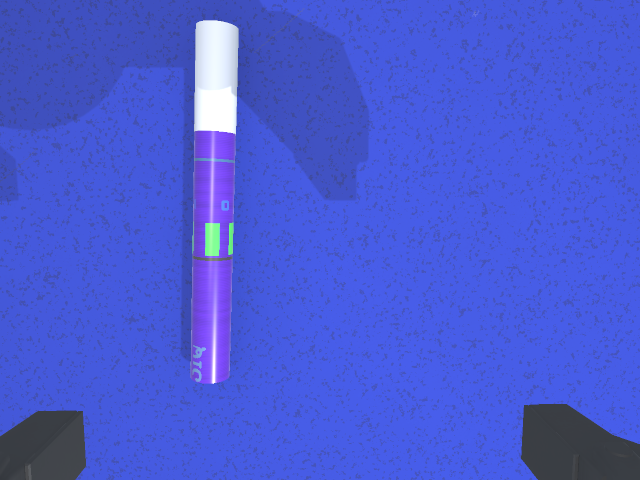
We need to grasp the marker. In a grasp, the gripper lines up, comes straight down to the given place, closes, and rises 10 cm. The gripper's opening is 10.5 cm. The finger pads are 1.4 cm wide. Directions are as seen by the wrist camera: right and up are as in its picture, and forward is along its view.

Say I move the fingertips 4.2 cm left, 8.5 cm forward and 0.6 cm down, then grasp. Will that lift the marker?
Yes

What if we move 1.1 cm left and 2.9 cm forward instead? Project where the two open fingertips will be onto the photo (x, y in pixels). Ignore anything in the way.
[94, 397] and [443, 393]

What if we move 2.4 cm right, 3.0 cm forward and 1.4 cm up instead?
[215, 349] and [559, 346]
